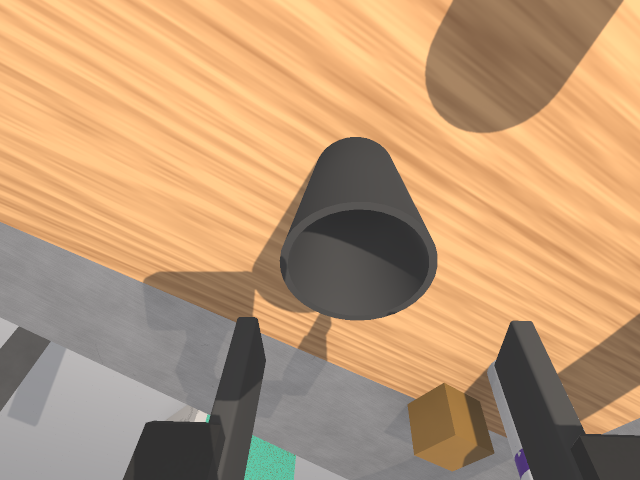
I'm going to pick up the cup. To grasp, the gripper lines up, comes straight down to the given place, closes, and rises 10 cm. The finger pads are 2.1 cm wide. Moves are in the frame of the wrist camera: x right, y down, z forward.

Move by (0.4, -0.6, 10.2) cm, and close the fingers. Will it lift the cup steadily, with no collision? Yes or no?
No
